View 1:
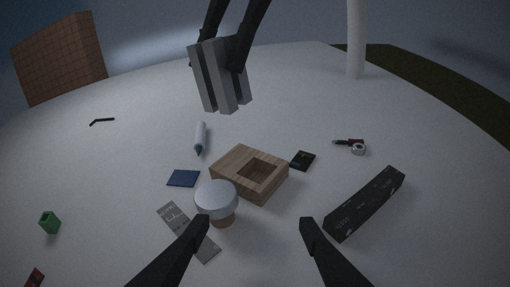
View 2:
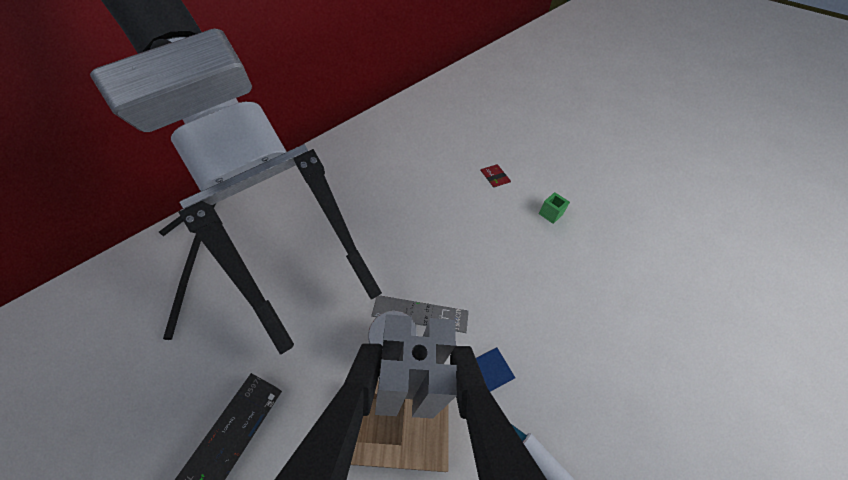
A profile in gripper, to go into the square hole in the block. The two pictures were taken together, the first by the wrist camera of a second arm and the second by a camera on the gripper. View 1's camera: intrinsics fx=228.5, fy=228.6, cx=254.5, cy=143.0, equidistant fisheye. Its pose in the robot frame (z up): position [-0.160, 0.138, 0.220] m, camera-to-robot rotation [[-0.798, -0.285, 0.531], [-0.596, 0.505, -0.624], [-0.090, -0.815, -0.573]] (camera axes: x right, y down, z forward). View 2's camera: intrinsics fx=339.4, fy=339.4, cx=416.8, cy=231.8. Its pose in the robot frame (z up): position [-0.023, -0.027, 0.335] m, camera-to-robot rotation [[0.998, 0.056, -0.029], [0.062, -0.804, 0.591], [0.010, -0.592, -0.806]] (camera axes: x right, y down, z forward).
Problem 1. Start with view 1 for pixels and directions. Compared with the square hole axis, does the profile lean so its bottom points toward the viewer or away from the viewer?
toward
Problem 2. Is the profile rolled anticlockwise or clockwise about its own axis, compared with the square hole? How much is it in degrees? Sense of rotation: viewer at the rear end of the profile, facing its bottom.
anticlockwise, 1°
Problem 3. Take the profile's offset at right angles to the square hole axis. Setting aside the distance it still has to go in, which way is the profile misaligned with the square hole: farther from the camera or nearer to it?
Farther
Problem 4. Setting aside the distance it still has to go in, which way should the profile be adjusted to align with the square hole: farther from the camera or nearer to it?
Nearer
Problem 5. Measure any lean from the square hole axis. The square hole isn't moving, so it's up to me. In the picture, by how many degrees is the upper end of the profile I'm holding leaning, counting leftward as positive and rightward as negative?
5°
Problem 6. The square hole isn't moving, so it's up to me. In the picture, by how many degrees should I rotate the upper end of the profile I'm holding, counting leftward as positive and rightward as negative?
-5°
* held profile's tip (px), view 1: (228, 105)
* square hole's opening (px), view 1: (257, 169)
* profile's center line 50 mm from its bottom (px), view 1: (214, 49)
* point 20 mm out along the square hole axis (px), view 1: (255, 154)
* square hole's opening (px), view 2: (381, 418)
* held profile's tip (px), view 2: (405, 385)
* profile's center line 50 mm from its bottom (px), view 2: (417, 358)
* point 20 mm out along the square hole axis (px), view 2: (379, 413)
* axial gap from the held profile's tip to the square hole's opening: 70.8 mm
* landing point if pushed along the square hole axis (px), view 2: (407, 408)
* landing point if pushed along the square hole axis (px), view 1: (239, 168)
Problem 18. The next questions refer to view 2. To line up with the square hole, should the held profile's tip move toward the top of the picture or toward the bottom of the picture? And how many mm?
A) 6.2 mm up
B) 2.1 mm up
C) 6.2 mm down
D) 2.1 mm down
C
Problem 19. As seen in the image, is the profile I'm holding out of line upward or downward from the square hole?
upward
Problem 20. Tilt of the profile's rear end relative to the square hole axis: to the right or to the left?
right
